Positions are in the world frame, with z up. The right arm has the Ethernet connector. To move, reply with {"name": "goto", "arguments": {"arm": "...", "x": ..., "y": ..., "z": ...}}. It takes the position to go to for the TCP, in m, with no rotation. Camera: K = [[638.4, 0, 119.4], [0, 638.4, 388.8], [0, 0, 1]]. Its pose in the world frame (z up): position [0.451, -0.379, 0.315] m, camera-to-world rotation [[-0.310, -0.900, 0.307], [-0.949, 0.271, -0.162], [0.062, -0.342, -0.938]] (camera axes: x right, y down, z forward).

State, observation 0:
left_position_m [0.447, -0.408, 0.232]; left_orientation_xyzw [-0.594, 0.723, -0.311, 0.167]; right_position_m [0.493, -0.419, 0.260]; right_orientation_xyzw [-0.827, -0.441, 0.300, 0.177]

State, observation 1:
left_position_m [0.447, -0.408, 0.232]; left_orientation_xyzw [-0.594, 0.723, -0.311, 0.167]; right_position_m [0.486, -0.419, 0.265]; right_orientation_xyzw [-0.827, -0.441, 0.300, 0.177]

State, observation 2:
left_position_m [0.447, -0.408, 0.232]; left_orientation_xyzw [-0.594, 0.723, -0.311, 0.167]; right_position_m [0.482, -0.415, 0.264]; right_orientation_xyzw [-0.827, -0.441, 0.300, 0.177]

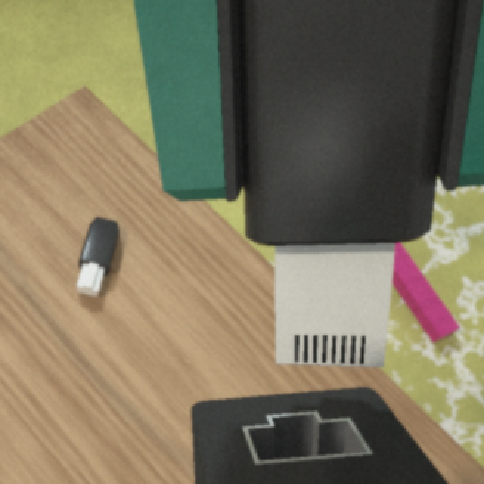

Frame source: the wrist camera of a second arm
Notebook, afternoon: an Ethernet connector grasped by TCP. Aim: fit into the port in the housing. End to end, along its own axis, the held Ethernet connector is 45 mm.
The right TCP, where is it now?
[0.482, -0.415, 0.264]
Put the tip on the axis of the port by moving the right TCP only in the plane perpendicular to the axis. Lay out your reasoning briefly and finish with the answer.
Now at [0.482, -0.415, 0.264]
Move by [-0.003, 0.005, 0.003]
x: 0.482 - 0.003 = 0.479
y: -0.415 + 0.005 = -0.410
z: 0.264 + 0.003 = 0.267
=> {"name": "goto", "arguments": {"arm": "right", "x": 0.479, "y": -0.410, "z": 0.267}}
